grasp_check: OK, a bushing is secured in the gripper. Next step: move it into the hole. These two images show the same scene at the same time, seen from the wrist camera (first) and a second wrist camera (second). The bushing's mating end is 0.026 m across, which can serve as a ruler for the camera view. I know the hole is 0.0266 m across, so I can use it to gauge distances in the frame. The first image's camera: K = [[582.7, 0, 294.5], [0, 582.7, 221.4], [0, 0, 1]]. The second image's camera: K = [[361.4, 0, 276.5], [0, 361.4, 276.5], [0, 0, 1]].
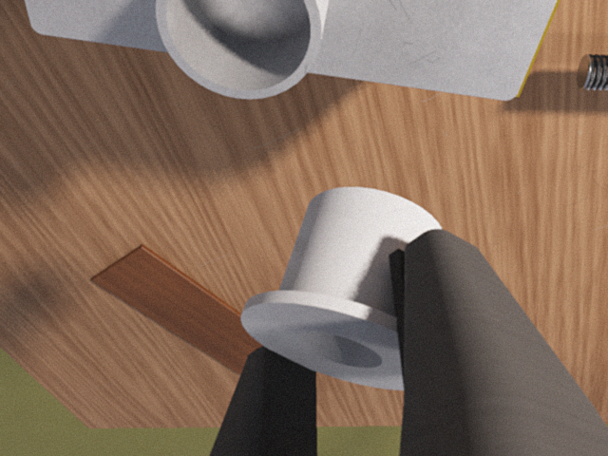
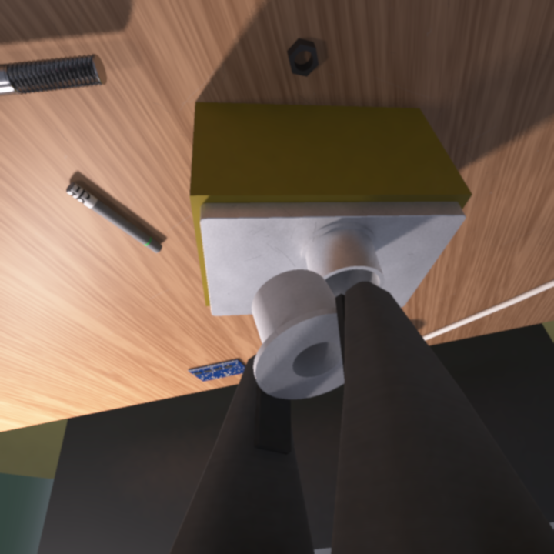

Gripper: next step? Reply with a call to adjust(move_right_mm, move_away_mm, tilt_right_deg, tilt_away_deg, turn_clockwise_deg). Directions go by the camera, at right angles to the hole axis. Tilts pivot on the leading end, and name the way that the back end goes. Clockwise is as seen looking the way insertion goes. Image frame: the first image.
adjust(-31.3, -23.5, 8, -16, 0)
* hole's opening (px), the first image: [238, 27]
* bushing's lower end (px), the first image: [373, 228]
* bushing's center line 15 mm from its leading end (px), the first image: [353, 300]
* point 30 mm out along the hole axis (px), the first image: [198, 125]
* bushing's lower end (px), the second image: [290, 301]
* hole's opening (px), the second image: [348, 288]
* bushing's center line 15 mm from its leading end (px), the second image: [306, 335]
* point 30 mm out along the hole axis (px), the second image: [365, 354]
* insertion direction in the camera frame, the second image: [-0.10, -0.81, 0.58]
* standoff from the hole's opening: 20.9 mm
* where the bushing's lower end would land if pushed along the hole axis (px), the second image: [283, 251]
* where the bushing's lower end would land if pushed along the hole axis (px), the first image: [376, 157]
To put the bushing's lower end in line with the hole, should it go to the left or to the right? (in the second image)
right
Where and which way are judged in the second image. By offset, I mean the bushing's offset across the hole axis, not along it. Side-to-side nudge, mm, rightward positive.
21.5 mm
